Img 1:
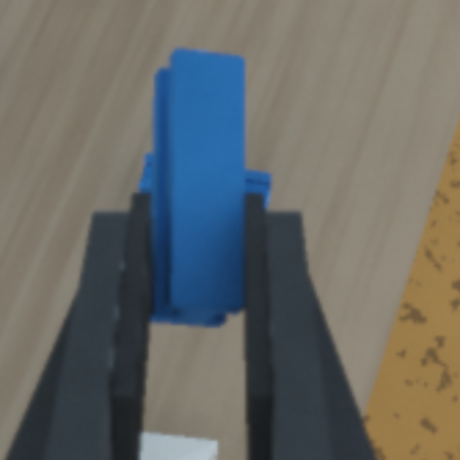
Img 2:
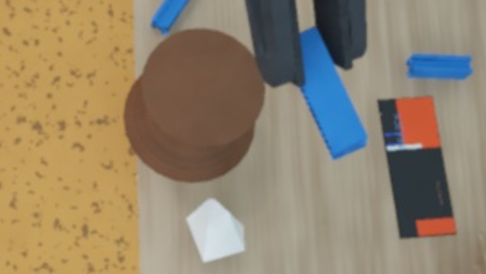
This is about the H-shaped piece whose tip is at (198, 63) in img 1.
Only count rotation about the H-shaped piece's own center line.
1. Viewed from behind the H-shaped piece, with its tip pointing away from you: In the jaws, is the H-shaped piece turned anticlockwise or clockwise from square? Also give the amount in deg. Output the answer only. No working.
clockwise, 19°

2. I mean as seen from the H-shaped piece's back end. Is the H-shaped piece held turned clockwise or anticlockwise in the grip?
clockwise

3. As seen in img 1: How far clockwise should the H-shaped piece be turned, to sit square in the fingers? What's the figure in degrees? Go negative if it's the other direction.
-19
